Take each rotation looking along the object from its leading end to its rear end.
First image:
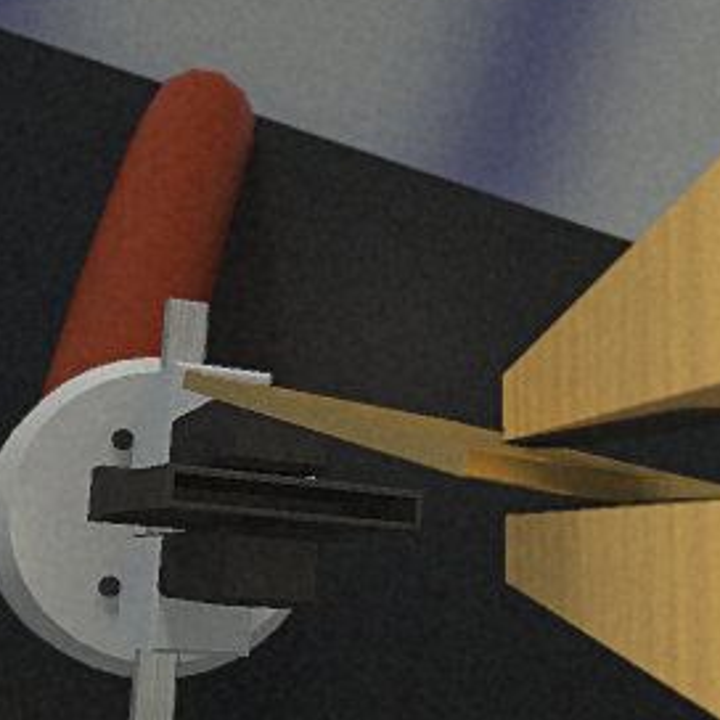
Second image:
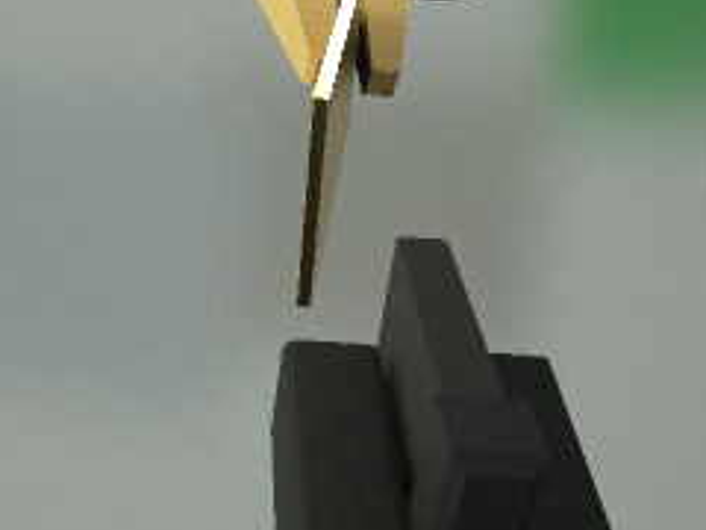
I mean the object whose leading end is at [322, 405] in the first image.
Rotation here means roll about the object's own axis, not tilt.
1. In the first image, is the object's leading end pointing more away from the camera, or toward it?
away
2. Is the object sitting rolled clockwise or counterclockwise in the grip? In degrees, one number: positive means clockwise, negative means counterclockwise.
-8
